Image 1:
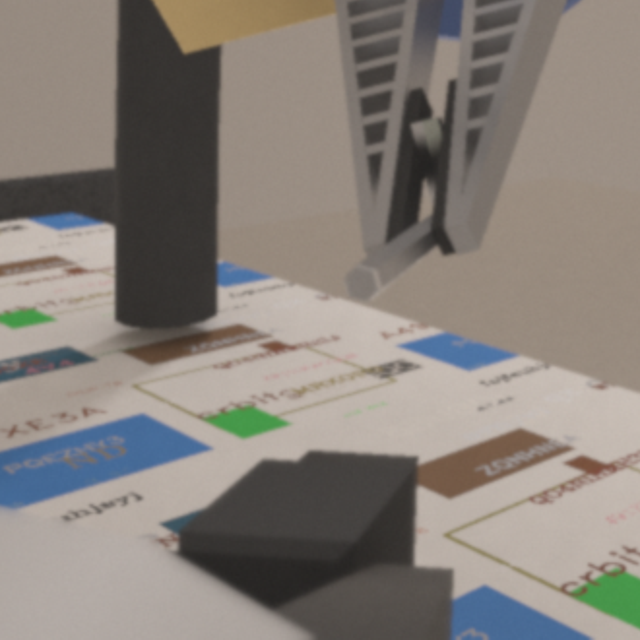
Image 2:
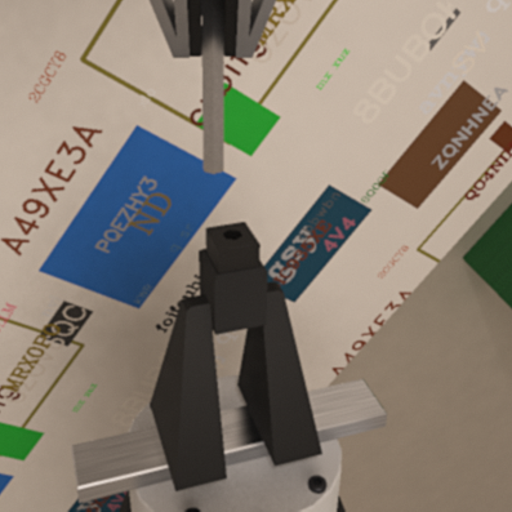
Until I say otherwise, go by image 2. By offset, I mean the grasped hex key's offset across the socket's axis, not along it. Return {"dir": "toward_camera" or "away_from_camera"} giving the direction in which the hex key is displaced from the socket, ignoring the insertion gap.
{"dir": "toward_camera"}
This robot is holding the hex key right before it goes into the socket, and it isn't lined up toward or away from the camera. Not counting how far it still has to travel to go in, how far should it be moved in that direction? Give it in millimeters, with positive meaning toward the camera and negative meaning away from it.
-17.0 mm
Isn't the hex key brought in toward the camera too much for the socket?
Yes
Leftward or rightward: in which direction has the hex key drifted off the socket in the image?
Leftward
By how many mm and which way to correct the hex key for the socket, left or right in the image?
4.0 mm right
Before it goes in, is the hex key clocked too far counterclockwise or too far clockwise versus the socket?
clockwise
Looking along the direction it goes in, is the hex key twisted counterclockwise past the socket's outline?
No.
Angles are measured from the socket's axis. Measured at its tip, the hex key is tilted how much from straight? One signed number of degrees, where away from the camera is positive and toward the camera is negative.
+2°
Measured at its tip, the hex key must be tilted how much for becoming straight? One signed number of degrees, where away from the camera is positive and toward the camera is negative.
-2°
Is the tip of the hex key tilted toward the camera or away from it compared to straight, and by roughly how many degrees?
Away from the camera, 2°
